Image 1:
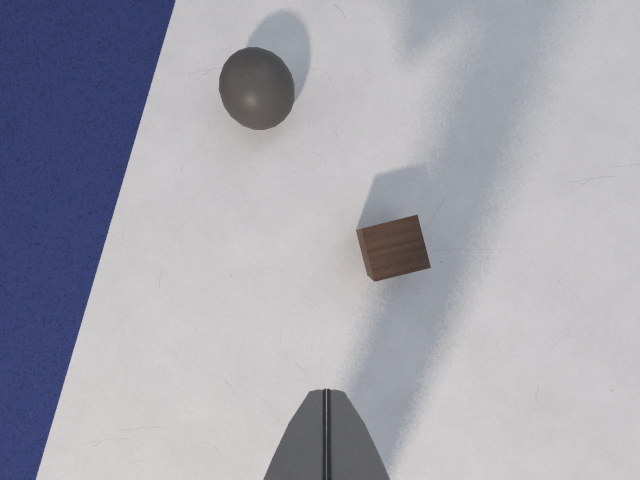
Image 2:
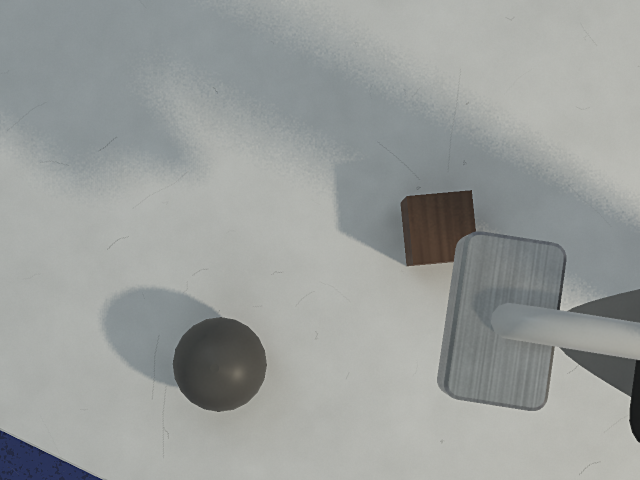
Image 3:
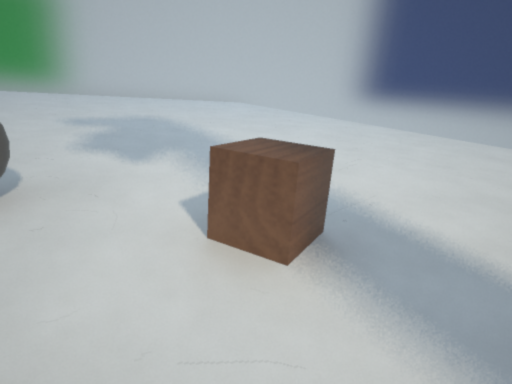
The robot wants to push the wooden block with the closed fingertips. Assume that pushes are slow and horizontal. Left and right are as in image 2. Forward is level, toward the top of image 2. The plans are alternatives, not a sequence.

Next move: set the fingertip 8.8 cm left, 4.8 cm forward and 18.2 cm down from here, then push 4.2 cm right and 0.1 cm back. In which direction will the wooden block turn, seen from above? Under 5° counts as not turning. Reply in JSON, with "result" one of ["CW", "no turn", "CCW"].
{"result": "CCW"}

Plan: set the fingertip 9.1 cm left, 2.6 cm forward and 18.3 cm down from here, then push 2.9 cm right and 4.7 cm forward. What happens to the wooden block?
It slides, and turns clockwise by about 15° (seen from above).

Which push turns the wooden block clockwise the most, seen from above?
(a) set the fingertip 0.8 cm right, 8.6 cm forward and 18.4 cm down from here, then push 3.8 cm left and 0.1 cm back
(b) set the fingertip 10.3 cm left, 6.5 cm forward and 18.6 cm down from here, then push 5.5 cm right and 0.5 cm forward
(b)

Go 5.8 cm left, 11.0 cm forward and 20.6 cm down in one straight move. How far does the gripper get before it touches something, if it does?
About 17.1 cm

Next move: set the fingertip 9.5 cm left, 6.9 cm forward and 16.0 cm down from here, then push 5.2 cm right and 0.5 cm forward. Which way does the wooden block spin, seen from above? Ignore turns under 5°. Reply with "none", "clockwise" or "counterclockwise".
clockwise

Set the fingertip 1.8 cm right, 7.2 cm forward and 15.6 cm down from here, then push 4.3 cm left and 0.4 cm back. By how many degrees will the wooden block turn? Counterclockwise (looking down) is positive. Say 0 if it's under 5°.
0

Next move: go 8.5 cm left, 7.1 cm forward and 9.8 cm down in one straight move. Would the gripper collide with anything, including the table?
No.

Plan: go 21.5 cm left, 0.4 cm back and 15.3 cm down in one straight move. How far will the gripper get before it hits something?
About 23.9 cm

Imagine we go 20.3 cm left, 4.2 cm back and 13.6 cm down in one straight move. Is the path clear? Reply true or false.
false
